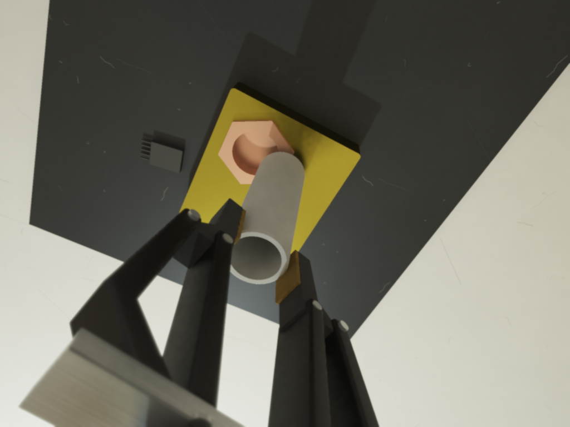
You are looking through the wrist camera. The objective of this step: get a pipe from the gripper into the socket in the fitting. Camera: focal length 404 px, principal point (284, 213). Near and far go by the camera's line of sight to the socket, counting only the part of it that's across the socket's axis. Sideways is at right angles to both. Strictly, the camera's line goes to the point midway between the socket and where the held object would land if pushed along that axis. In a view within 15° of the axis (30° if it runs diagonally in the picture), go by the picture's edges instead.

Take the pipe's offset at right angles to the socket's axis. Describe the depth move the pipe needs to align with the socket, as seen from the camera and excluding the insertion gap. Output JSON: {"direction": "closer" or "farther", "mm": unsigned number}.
{"direction": "closer", "mm": 4.9}

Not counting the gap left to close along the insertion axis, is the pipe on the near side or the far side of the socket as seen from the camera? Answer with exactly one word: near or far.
far

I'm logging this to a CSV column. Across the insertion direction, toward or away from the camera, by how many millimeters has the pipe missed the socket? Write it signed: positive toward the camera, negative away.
-4.9

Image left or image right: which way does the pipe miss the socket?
Image right

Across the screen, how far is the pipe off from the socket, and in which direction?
20.9 mm to the right
